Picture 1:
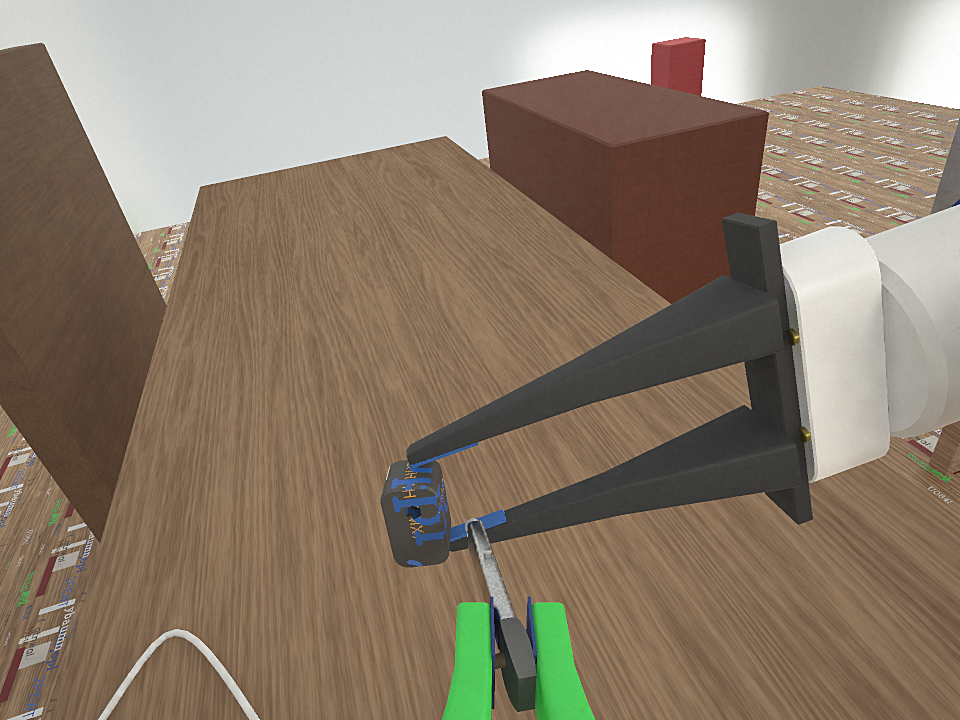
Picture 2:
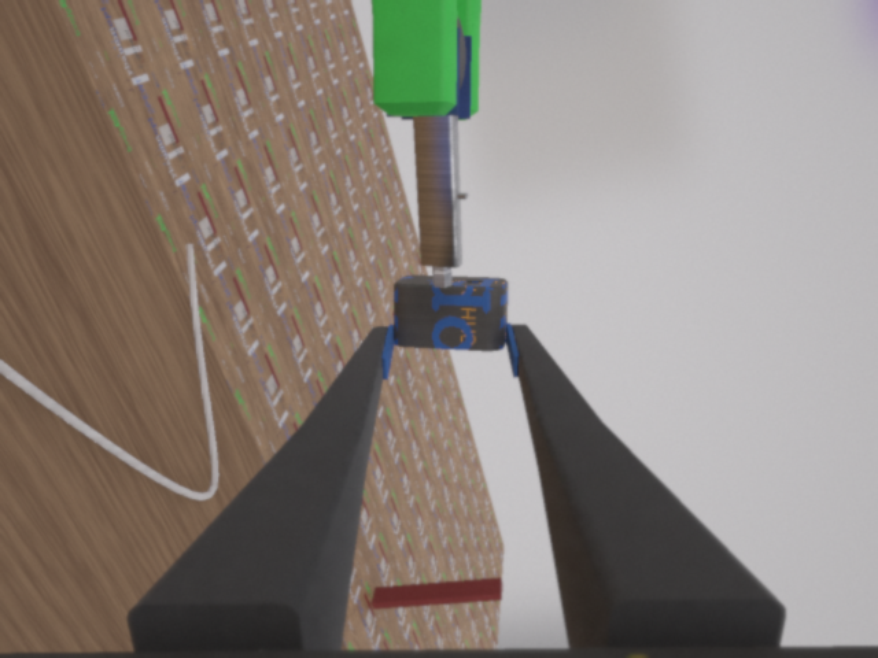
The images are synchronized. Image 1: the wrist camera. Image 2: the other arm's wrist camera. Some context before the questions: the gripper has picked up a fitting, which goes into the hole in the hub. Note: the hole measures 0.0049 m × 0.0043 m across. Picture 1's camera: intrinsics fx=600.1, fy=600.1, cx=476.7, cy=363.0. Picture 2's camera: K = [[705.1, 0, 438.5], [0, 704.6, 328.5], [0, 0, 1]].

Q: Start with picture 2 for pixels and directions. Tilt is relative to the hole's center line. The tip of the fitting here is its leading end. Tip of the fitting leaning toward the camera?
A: No
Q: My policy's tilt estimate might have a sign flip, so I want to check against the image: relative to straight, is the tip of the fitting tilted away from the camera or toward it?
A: The tip is tilted away from the camera.
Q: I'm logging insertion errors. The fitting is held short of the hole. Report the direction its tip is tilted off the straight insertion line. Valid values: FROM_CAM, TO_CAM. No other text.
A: FROM_CAM
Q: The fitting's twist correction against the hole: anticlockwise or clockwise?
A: The twist correction is anticlockwise.
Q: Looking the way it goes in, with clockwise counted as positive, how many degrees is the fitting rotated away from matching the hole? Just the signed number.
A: +8
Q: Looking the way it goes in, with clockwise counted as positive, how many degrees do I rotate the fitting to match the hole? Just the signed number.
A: -8
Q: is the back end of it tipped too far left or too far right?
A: left
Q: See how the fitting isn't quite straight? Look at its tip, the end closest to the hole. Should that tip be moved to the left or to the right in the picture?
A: Left
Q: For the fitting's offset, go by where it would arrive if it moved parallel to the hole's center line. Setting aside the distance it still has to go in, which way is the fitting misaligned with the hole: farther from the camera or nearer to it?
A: Nearer
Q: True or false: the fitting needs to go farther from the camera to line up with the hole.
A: True
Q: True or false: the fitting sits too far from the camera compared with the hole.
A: False
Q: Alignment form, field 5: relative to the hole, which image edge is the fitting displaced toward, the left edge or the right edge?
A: Left edge
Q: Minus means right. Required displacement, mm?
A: -7.5 mm
